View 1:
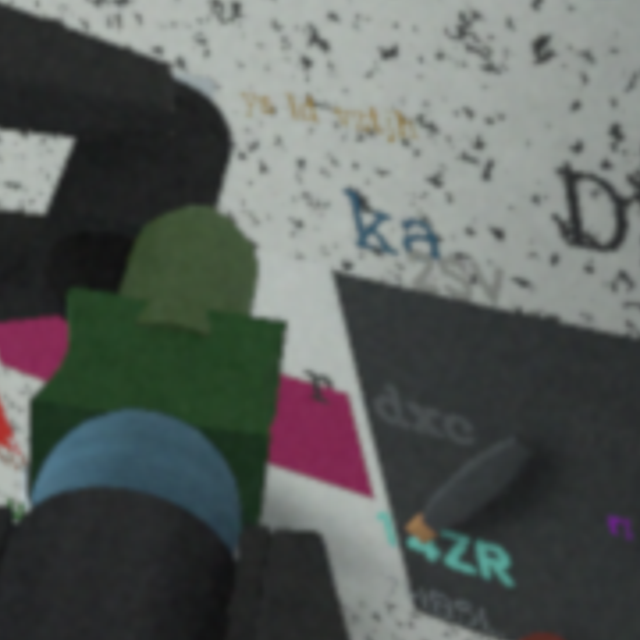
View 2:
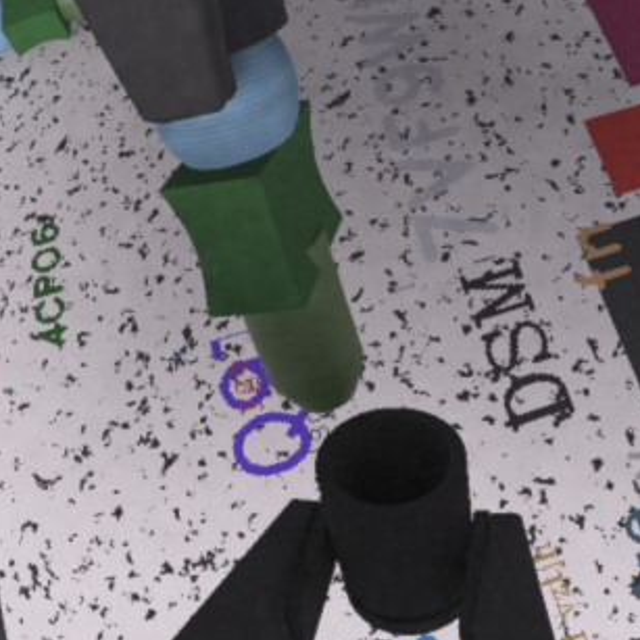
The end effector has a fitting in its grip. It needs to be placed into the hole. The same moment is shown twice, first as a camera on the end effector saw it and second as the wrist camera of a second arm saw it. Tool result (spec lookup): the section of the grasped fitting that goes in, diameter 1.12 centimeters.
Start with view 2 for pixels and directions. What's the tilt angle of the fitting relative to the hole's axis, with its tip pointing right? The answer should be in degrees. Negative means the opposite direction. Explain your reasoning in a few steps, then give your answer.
Tip at (326, 392)
30 mm back along its center line: (242, 155)
If it were straight, that would be at (287, 157)
The difference has a component of 45.6 px left
At about 10.23 px/mm, that's 45.6 / 10.23 = 4.5 mm
Its tail end leans asin(4.5 / 30) = 9° that way, so its tip points right
So: +9

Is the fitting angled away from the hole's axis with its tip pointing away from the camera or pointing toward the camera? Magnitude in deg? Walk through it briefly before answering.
If it were straight, the fitting would be seen about 48° from end-on
It's seen about 54° from end-on
Its tail end leans 54 - 48 = 6° away from the camera, so its tip points toward the camera
So: 6° toward

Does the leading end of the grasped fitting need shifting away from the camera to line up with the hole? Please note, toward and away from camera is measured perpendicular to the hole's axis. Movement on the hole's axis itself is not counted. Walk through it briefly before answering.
View 2: tip at (326, 392), hole at (390, 459)
View 1: tip at (202, 239), hole at (109, 281)
Let g be the gap along the axis, d the offset away from view 2's camera, and s the offset to the right in view 2
s ≈ -5.6 mm
In view 2 it looks 8.5 mm out along the axis: 0.69 g + 0.73 d + 0.03 s = 8.5
In view 1 it looks -6.2 mm out along the axis: 0.72 g - 0.34 d + 0.6 s = -6.2
Solving: g = 1.1 mm, d = 10.8 mm
So: no

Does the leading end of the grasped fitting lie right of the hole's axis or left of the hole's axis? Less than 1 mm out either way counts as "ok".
left

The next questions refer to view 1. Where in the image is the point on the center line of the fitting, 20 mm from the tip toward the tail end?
(169, 376)

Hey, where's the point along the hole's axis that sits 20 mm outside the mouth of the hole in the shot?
(59, 440)

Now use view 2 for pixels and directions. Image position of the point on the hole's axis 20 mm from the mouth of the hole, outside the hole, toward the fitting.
(368, 311)

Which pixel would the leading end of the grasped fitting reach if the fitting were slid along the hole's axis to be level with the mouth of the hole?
(328, 400)

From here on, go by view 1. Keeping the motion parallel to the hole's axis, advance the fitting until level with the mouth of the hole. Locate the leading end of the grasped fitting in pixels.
(204, 231)
